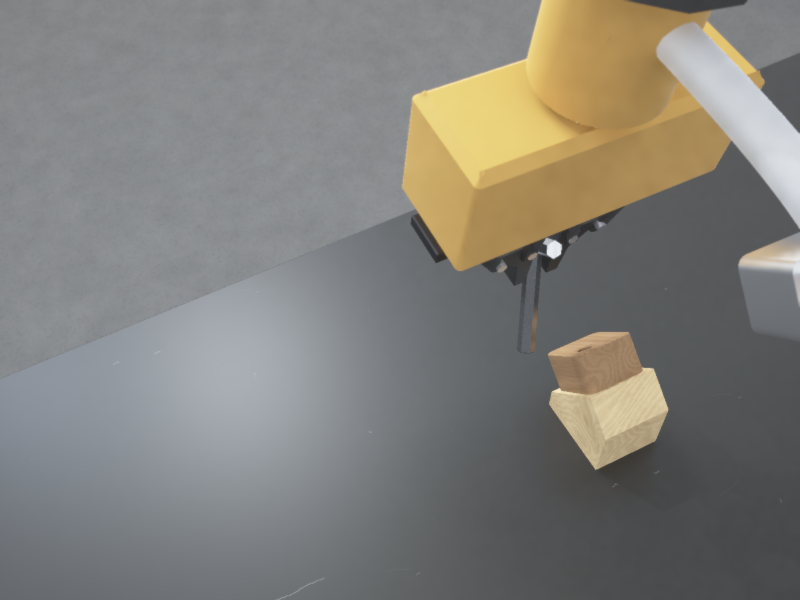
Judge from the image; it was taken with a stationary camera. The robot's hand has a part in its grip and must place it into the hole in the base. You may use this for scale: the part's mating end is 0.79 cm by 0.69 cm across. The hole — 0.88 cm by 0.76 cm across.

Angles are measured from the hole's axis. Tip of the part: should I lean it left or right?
Right.
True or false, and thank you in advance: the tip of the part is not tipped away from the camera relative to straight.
False
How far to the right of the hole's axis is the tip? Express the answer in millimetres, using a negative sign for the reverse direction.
-26.0
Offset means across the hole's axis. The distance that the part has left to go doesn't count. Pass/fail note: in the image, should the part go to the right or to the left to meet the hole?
To the right
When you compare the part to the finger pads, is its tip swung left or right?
left
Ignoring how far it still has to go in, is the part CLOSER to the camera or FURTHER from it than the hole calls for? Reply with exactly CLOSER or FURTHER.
CLOSER
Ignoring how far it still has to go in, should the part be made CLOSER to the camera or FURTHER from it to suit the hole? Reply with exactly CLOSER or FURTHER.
FURTHER
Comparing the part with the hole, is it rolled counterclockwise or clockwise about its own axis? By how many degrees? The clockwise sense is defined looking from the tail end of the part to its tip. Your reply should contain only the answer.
2° counterclockwise
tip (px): [525, 351]
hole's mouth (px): [584, 348]
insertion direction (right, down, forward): [0.35, 0.93, 0.06]
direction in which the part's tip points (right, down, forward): [-0.04, 0.98, 0.22]
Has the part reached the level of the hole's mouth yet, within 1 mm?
no
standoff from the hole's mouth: 10.2 mm
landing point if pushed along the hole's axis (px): [533, 372]
